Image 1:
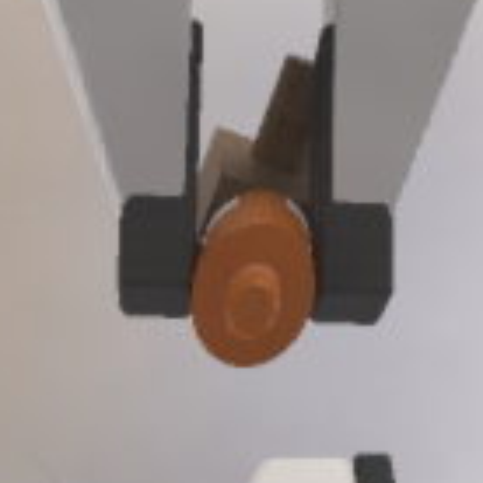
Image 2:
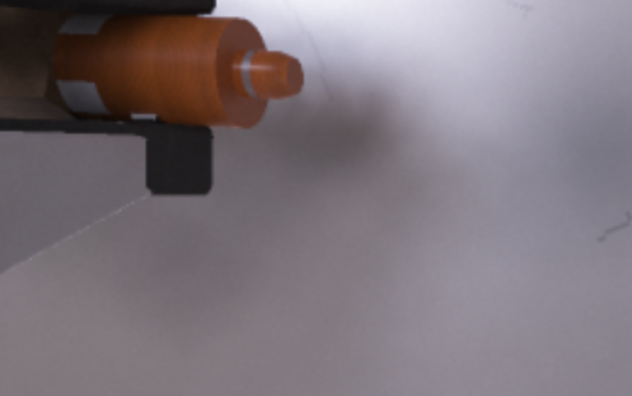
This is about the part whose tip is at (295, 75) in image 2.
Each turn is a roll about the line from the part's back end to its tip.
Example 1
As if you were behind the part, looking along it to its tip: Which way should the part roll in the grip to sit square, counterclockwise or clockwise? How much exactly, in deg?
clockwise, 17.7°
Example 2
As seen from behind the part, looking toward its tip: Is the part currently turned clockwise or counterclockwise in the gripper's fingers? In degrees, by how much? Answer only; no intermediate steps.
counterclockwise, 17.7°
